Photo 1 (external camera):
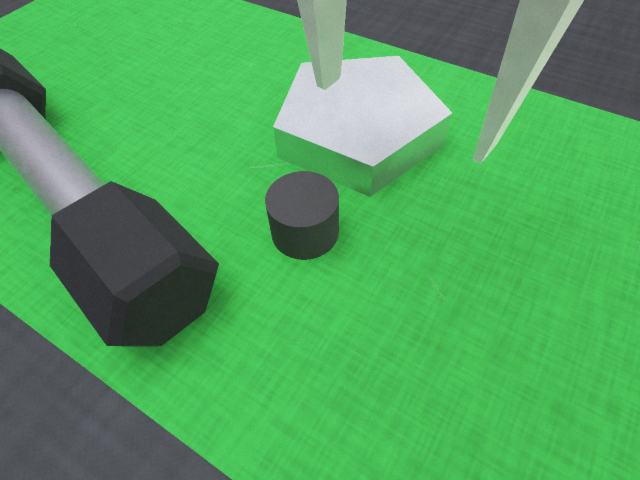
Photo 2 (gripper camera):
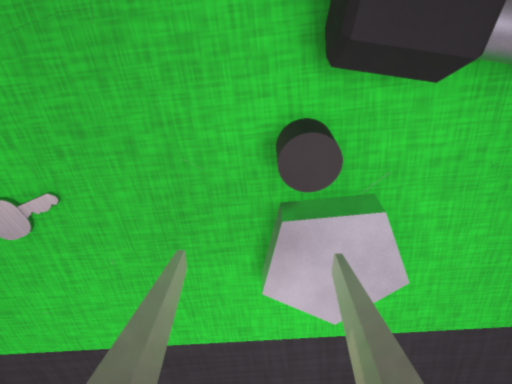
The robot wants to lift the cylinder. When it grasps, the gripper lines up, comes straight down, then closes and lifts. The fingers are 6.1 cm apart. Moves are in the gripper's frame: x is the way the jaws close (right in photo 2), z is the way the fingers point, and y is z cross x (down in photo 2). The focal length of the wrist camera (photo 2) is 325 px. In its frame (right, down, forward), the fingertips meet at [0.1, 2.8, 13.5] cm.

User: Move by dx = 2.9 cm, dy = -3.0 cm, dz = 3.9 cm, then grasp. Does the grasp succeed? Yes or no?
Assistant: Yes

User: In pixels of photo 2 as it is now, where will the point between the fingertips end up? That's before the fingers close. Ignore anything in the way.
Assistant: [323, 157]

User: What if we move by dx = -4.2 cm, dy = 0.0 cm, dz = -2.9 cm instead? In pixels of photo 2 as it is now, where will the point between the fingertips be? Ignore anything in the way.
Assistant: [133, 313]

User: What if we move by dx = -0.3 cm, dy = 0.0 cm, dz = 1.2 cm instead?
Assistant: [252, 241]
